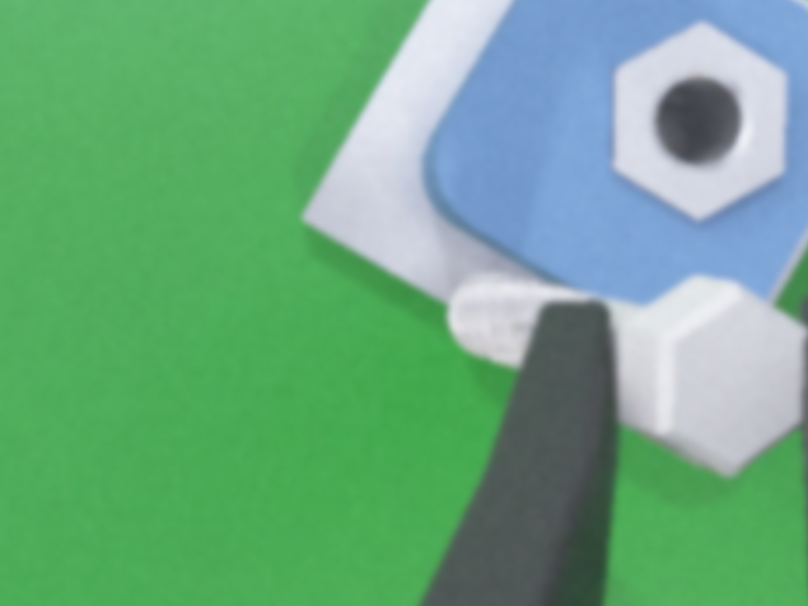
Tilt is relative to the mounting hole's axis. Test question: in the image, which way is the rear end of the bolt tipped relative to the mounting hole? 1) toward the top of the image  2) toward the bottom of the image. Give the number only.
2

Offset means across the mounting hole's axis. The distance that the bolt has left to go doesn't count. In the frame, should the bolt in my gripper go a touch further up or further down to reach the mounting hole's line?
up

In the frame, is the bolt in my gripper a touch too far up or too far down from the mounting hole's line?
down

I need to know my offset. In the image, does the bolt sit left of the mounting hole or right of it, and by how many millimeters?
Left of it, 21.5 mm

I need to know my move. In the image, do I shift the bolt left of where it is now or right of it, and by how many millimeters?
Right of it, 21.5 mm

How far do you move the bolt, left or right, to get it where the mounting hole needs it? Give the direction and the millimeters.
21.5 mm right

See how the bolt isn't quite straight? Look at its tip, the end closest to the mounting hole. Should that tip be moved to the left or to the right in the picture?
Right
